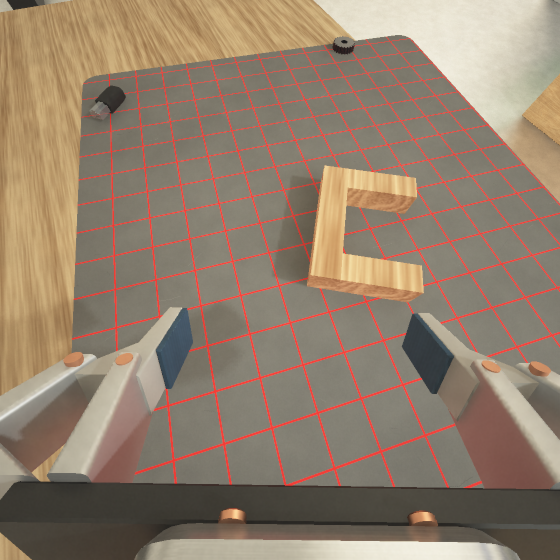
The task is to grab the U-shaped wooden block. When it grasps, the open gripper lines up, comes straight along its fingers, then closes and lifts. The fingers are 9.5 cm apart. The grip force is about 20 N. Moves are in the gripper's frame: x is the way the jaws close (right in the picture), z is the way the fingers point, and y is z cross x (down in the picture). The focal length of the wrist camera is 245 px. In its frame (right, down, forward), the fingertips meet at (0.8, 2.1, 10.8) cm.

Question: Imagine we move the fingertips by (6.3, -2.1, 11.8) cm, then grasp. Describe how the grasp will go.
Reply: It's held firmly, and lifts cleanly.
